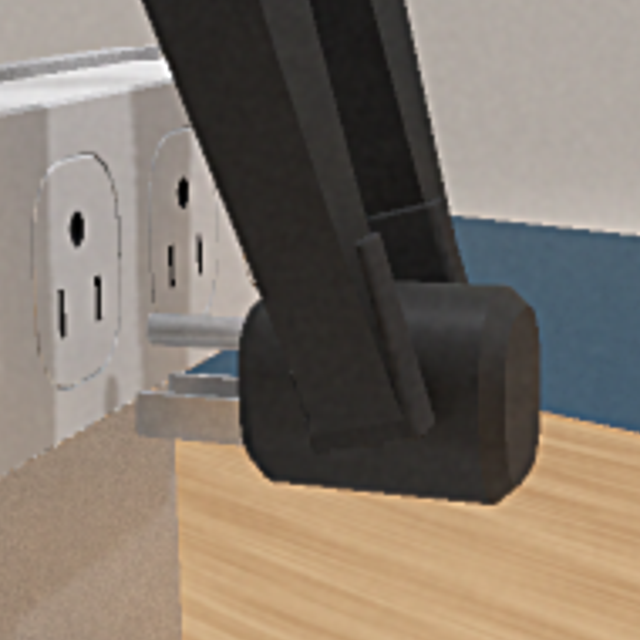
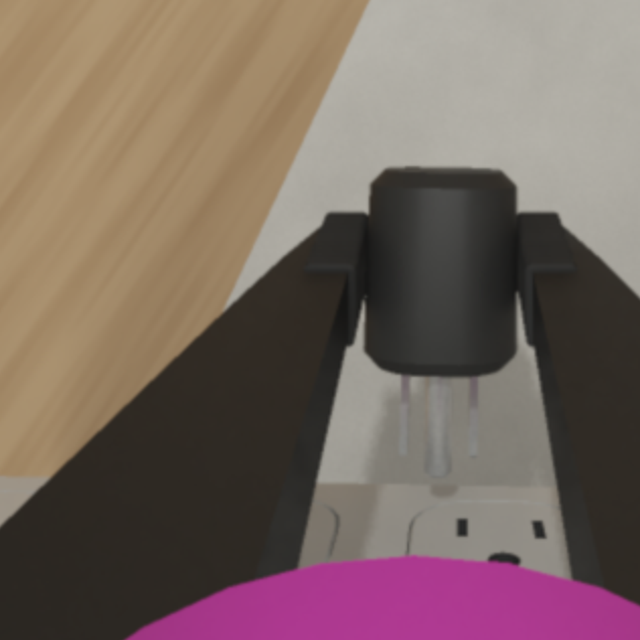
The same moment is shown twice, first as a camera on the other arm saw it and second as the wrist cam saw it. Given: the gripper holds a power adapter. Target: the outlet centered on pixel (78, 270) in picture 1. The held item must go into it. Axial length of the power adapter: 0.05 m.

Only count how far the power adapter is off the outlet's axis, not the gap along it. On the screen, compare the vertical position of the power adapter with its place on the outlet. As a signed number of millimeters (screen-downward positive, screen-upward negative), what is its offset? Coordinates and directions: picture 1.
+13.5 mm

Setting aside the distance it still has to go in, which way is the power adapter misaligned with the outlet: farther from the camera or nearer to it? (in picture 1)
Farther
